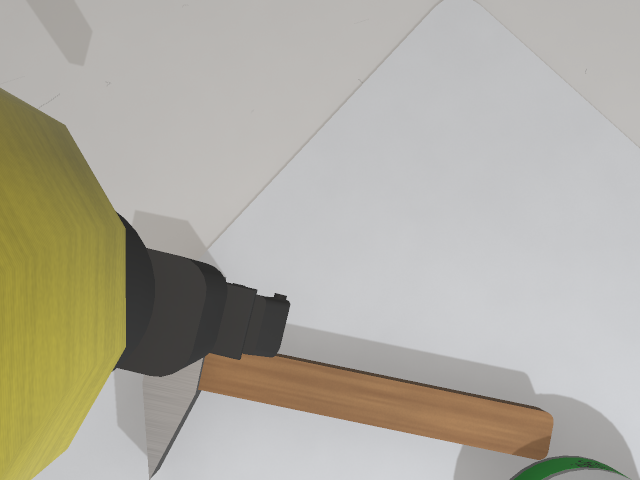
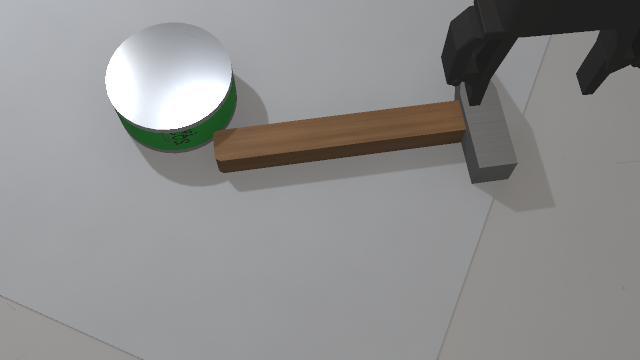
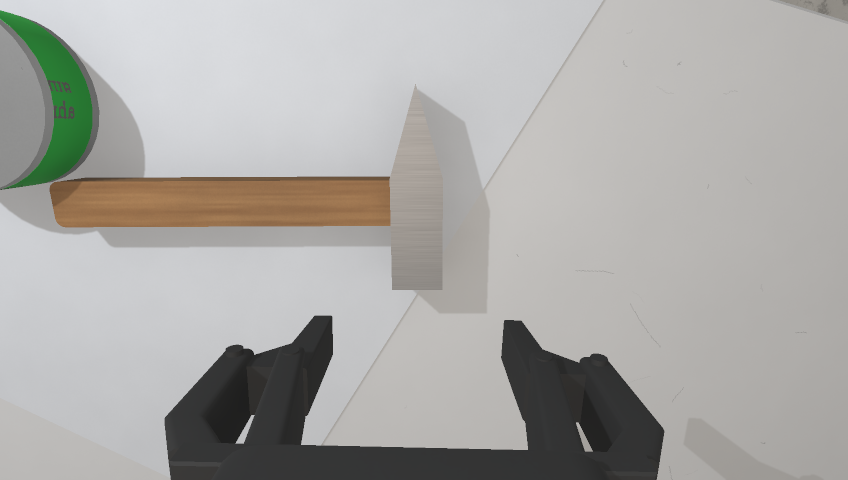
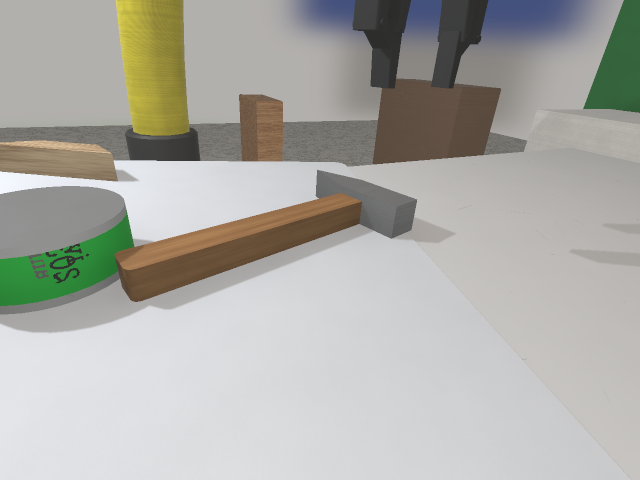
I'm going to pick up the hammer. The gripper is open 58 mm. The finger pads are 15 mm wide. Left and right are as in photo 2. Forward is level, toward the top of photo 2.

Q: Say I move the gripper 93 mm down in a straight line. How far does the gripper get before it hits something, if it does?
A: All the way
